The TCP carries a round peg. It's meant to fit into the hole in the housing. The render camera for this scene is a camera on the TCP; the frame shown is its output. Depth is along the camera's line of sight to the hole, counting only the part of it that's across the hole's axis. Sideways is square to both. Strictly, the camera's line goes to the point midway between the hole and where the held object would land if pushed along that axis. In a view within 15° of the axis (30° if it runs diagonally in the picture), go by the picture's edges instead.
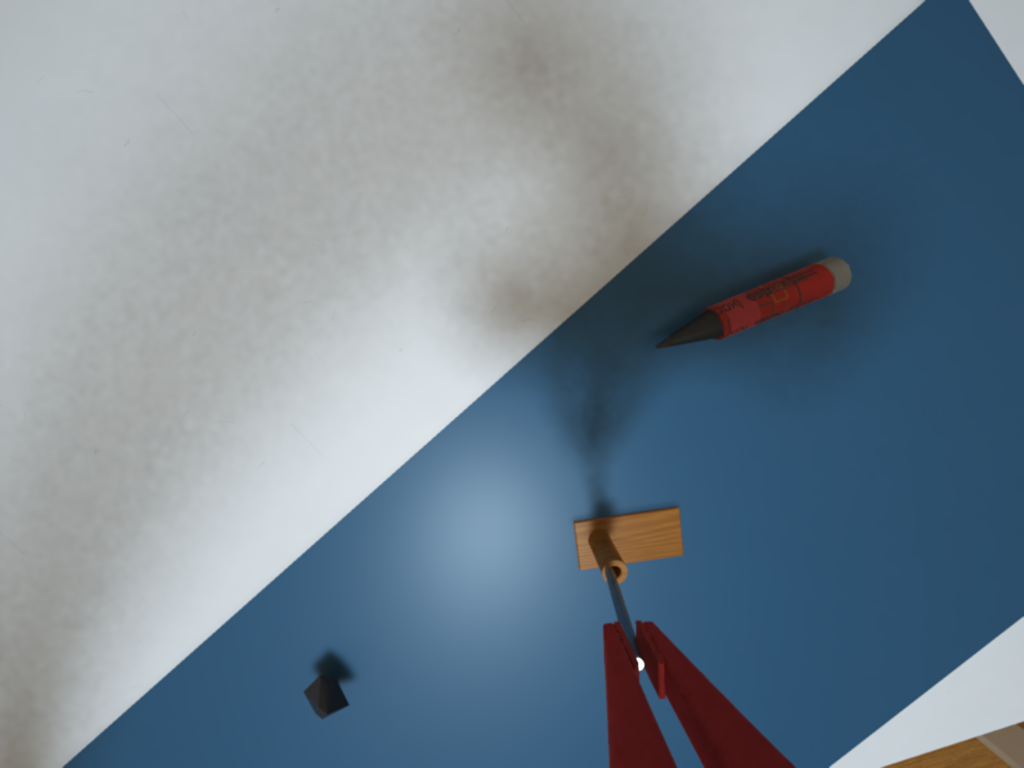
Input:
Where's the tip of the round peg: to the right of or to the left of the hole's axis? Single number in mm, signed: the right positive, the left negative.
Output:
-2

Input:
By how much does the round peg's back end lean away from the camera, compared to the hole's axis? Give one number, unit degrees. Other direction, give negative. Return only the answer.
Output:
-11.7

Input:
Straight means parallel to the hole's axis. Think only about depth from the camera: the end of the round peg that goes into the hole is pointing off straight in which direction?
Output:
Away from the camera

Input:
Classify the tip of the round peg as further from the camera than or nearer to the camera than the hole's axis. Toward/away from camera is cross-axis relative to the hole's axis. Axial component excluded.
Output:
Nearer

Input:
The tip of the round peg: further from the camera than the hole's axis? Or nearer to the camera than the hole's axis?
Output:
Nearer
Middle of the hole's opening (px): (615, 572)
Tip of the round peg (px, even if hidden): (609, 571)
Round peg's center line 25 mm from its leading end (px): (617, 598)
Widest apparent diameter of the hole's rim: 13 px
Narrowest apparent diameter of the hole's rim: 12 px
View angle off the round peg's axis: 24.7°
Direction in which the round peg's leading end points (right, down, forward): [0.12, 0.05, 0.99]
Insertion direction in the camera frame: [-0.03, -0.10, 0.99]
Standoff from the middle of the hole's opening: 2 mm
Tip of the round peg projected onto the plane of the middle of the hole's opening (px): (608, 569)
